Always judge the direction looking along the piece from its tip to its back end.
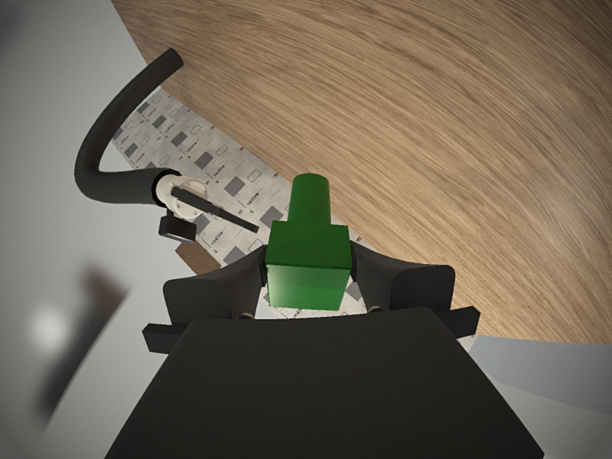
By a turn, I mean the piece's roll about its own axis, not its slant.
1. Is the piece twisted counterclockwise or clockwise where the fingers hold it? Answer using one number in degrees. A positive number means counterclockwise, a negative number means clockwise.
6
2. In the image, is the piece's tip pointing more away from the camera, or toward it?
Away
